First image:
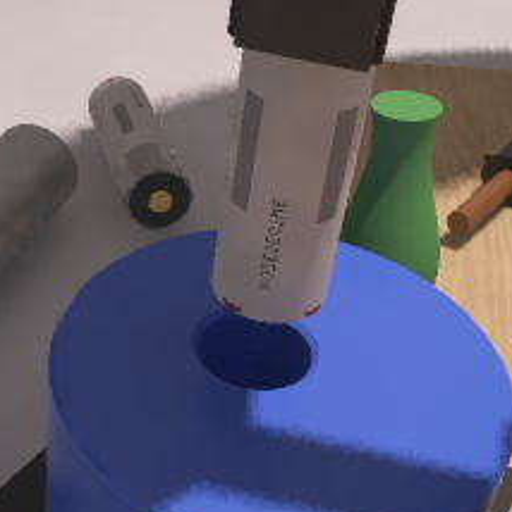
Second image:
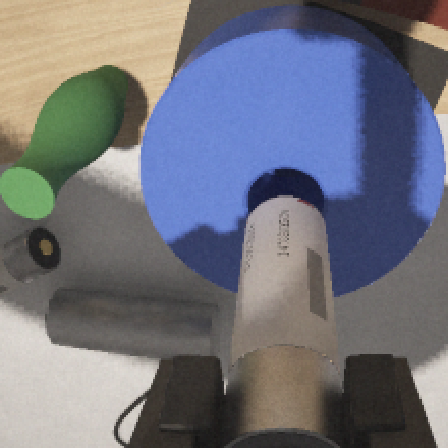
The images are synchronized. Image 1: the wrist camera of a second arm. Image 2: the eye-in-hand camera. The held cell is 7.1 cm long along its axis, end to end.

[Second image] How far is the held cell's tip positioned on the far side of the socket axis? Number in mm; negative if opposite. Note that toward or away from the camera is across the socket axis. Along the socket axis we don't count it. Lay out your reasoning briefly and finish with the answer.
The second image: leading end at (285,230), socket at (285,204)
The first image: leading end at (268,287), socket at (255,345)
Let g be the gap along the axis, d the offset away from the second image's camera, and s the offset to the right in the second image
s ≈ 0.1 mm
In the second image it looks 6.8 mm out along the axis: 0.5 g + 0.87 d = 6.8
In the first image it looks 10.8 mm out along the axis: 0.76 g + 0.08 d - 0.65 s = 10.8
Solving: g = 14.3 mm, d = -0.4 mm
=> -0.4

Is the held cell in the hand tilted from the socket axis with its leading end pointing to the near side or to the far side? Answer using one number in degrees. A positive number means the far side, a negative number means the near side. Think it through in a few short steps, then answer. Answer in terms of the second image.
If it were straight, the held cell would be seen about 33° from end-on
It's seen about 33° from end-on
Its back end leans 33 - 33 = 0°
=> 0
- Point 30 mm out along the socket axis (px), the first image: (278,216)
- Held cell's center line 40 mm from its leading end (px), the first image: (303,92)
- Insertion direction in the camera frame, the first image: [-0.11, 0.80, 0.60]
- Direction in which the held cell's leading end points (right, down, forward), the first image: [-0.11, 0.79, 0.60]
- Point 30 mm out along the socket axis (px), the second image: (284,267)
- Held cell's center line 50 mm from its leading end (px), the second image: (284,375)
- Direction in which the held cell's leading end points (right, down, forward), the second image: [0.04, -0.53, 0.85]
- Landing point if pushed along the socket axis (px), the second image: (286,203)
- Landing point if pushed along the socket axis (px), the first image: (258,346)
